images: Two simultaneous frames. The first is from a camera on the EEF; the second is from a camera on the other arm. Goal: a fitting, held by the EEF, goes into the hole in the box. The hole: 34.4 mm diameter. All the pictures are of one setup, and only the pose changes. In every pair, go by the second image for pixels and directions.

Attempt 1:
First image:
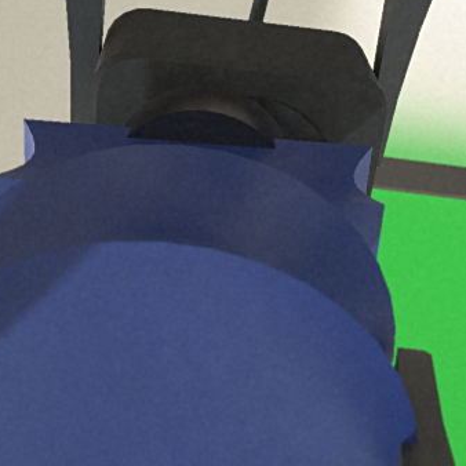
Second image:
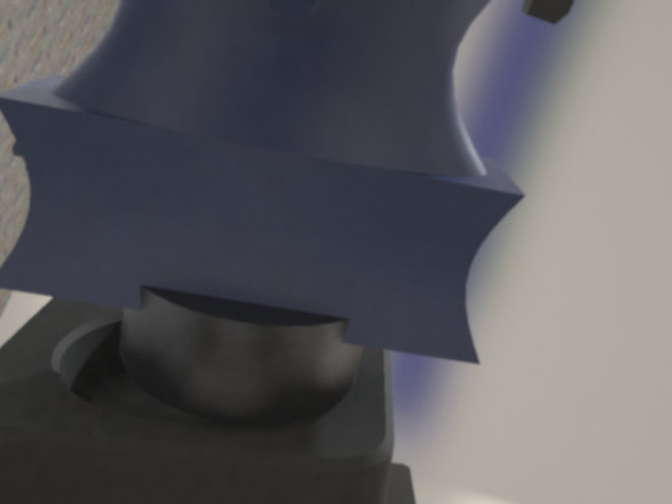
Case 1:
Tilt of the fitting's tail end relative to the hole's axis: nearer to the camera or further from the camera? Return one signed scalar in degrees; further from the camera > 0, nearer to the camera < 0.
-1
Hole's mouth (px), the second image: (192, 355)
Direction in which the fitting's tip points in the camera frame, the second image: [-0.20, 0.92, 0.34]
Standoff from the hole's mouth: 1 mm

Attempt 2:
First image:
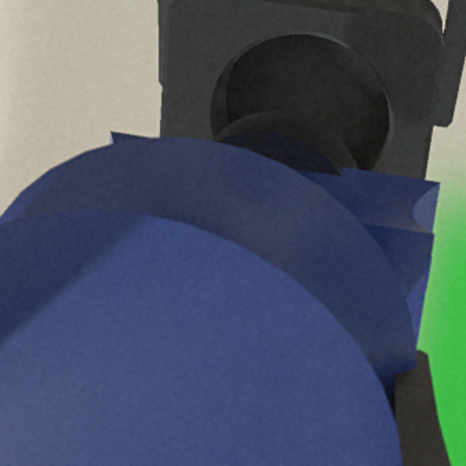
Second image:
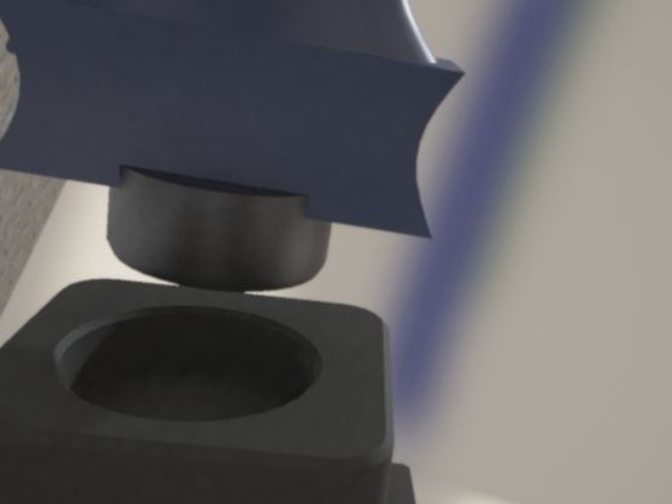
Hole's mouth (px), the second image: (192, 355)
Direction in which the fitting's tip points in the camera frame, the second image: [-0.17, 0.92, 0.34]
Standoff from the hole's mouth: 12 mm

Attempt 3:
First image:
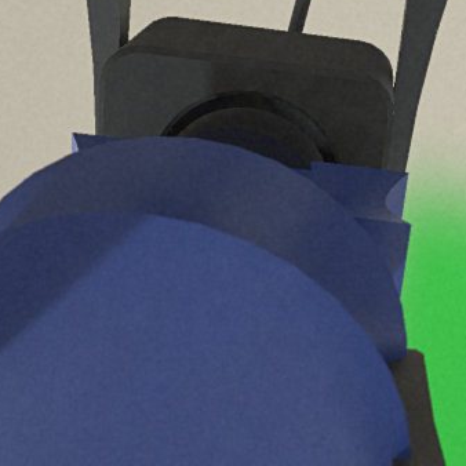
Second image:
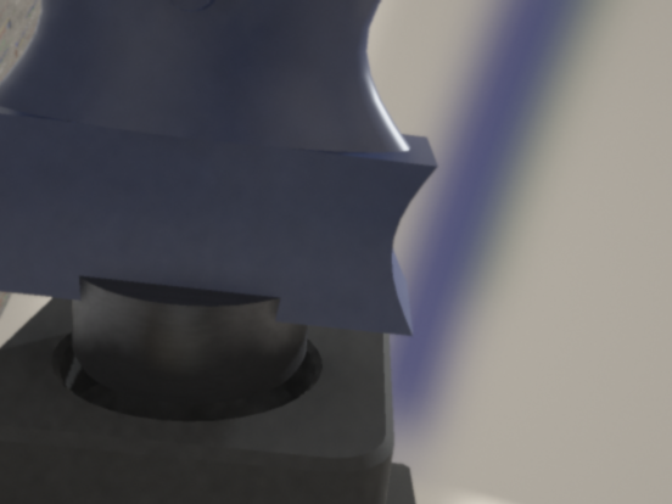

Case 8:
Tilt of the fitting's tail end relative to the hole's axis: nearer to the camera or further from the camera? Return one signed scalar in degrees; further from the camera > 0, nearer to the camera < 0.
0
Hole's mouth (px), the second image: (192, 355)
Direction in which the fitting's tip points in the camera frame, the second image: [-0.12, 0.93, 0.34]
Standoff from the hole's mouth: 1 mm
